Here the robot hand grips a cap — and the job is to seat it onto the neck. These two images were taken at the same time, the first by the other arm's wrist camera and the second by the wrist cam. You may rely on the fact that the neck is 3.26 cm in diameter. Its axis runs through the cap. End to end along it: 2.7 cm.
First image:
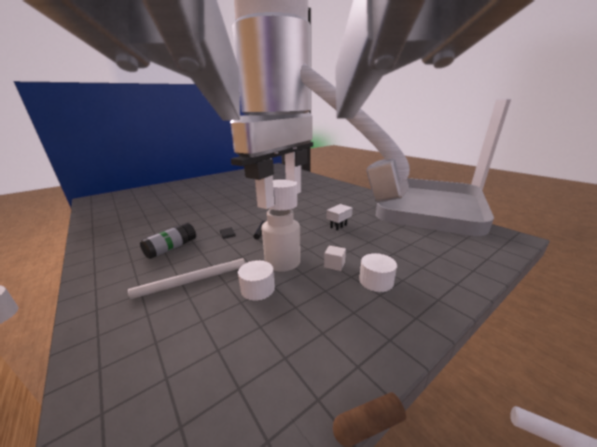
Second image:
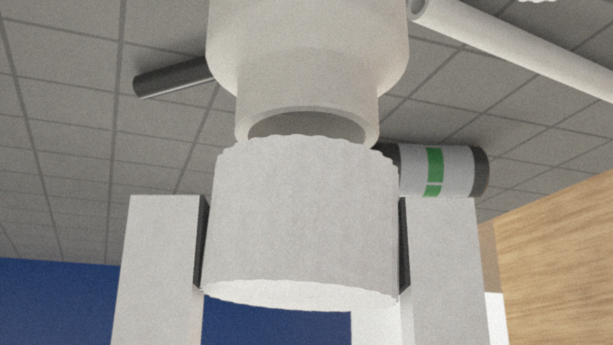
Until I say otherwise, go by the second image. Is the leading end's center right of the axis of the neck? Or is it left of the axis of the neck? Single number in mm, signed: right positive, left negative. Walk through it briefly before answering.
Leading end at [307, 173], neck at [306, 139]
Gap along the axis ≈ 9.2 mm
Pushed straight on, it lands at [307, 134]
Its miss has a component of 0.3 px right
Scale that way ≈ 4.46 px/mm
Offset = 0.3 / 4.46 = 0.1 mm
Final answer: 0.1
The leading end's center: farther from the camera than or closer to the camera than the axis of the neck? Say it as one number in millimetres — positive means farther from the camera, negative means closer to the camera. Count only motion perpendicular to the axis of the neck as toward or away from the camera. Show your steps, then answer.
The second image: leading end at [307, 173], neck at [306, 139]
The first image: leading end at [280, 205], neck at [279, 211]
Let g be the gap along the axis, d the offset away from the second image's camera, and s the offset to the right in the second image
s ≈ 0.1 mm
In the second image it looks 7.4 mm out along the axis: 0.91 g + 0.43 d = 7.4
In the first image it looks 1.7 mm across the axis (right is positive): -0.79 d - 0.62 s = 1.7
Solving: g = 9.2 mm, d = -2.2 mm
Final answer: -2.2
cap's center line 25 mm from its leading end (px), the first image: [280, 184]
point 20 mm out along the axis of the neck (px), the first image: [279, 196]
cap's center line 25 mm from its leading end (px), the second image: [299, 289]
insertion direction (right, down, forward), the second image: [0.01, -0.93, 0.37]
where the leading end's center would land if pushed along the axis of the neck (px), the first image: [281, 211]
